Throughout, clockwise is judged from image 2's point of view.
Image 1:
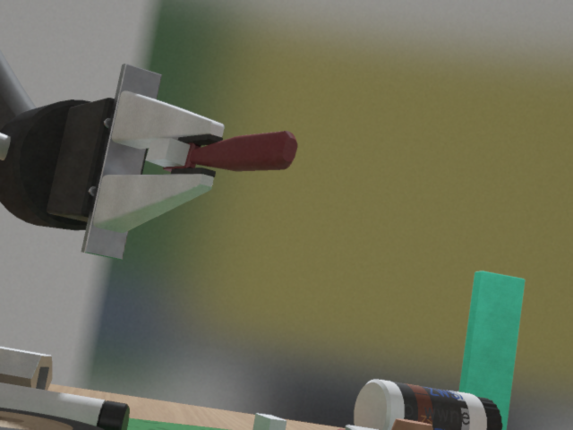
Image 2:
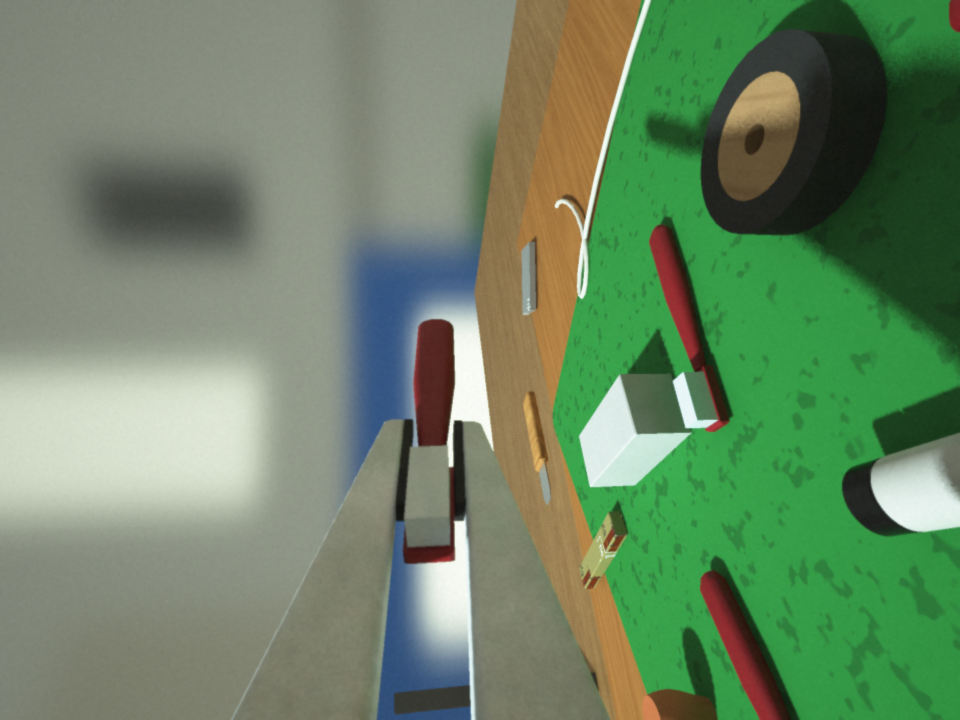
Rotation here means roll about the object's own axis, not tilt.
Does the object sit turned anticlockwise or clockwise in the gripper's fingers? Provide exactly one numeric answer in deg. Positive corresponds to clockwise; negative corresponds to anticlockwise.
-4.1
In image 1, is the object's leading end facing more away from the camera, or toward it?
Toward
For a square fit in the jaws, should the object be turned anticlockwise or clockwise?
Clockwise
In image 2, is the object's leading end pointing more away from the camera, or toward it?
Away
